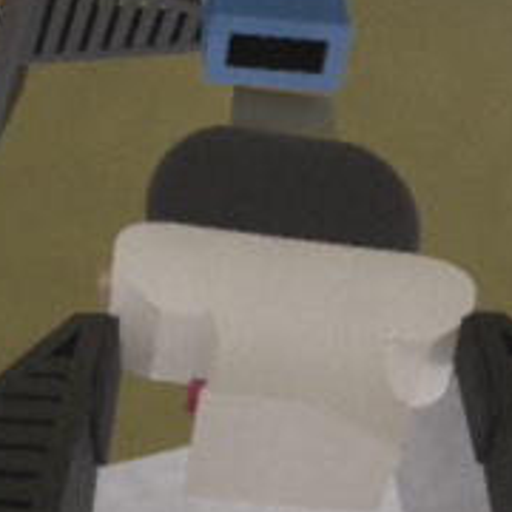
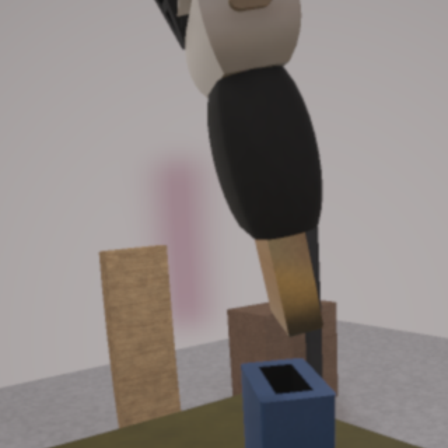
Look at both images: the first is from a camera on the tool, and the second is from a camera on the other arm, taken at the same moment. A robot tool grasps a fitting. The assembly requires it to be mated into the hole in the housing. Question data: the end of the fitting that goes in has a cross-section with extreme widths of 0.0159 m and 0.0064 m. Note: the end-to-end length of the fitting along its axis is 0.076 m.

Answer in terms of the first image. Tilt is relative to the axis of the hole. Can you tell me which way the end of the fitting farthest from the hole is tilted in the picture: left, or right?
Left

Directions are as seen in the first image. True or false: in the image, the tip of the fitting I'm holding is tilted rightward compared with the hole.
True

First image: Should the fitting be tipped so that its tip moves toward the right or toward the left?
Its tip should move toward the left.

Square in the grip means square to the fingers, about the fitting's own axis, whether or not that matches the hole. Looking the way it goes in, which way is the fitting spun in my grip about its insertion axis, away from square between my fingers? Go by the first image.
Clockwise

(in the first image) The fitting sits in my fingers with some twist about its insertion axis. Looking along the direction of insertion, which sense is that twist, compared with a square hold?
Clockwise

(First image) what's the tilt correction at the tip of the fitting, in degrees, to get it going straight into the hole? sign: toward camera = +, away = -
+12°

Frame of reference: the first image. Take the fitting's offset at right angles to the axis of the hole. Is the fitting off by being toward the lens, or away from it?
Away from the lens, 2.4 mm.
